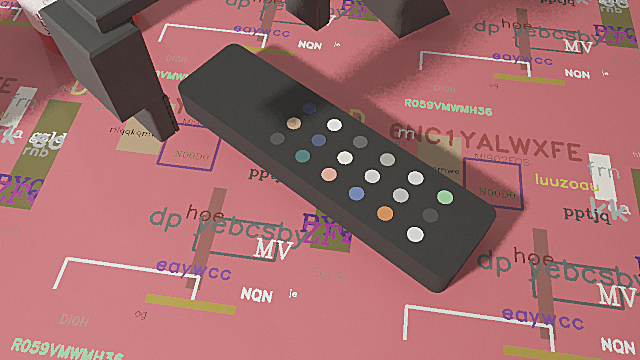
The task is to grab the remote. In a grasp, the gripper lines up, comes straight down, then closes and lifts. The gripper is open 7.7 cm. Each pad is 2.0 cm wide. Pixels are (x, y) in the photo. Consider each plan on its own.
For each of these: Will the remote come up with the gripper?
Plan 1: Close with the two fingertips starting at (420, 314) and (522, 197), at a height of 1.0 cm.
Yes
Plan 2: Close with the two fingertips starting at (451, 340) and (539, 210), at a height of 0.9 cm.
No
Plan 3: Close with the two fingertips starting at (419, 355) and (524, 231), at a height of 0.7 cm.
No
